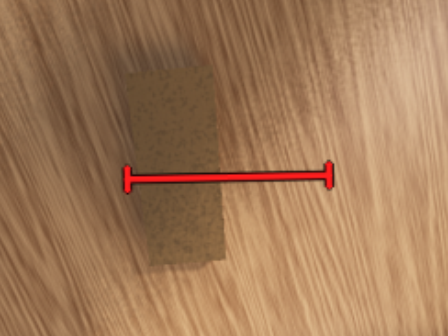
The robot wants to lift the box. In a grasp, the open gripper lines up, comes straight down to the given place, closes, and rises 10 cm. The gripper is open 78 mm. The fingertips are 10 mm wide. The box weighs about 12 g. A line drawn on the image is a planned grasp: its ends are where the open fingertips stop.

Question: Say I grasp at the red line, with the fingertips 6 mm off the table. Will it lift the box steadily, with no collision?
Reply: Yes.
